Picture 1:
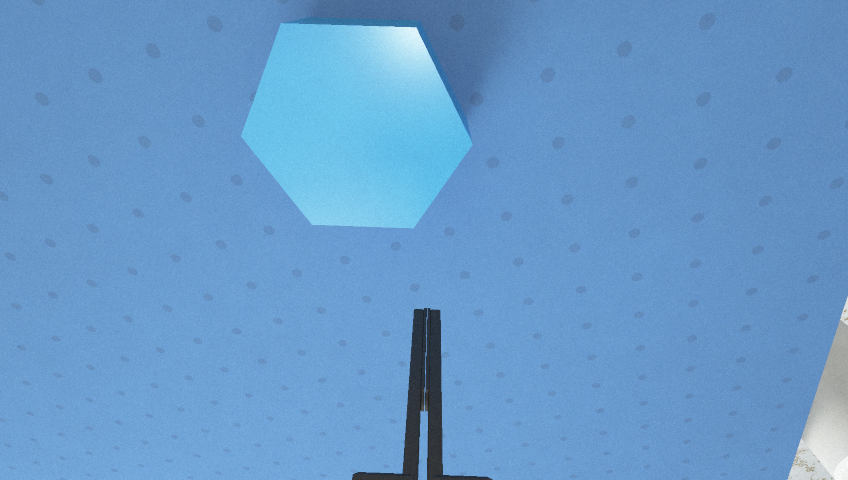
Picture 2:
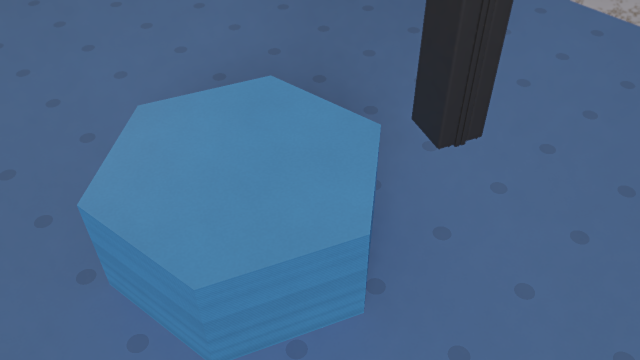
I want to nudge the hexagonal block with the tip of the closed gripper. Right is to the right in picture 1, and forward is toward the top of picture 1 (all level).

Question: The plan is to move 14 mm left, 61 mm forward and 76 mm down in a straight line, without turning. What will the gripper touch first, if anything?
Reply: The hexagonal block
